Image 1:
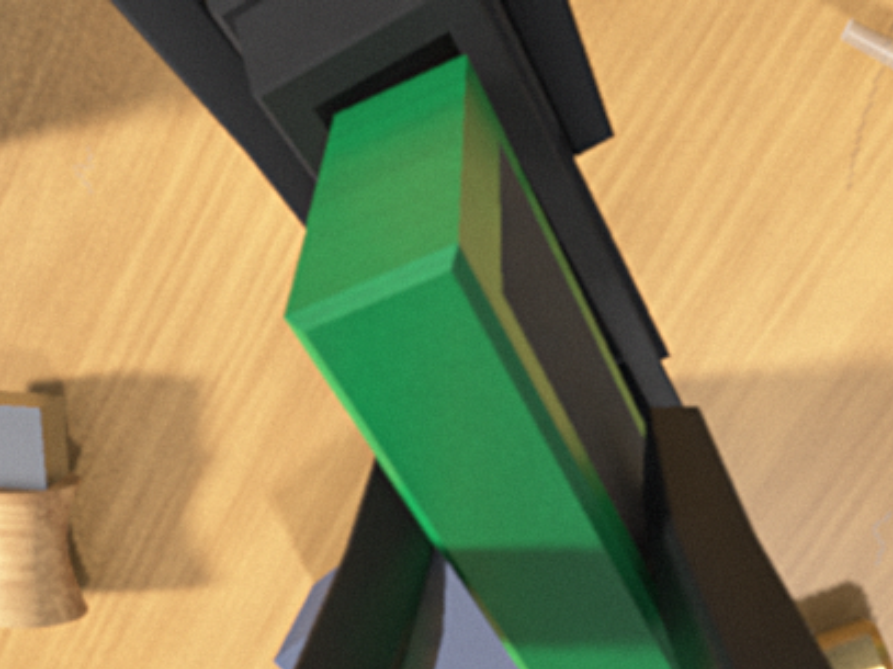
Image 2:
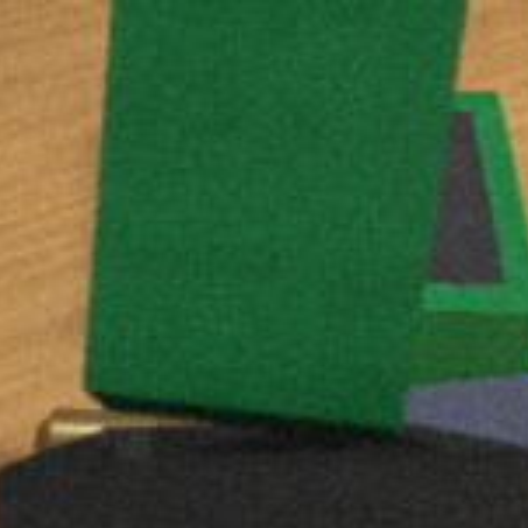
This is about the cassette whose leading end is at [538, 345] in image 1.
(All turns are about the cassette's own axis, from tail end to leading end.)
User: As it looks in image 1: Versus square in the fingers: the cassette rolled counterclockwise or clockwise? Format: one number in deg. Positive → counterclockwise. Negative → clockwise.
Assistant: 23

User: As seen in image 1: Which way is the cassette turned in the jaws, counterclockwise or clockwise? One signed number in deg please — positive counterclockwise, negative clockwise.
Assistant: 23

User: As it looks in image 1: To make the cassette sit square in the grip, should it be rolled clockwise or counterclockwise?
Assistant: Clockwise

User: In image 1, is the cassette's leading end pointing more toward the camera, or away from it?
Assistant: Away

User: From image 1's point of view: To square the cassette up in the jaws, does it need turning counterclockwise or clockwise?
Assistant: Clockwise
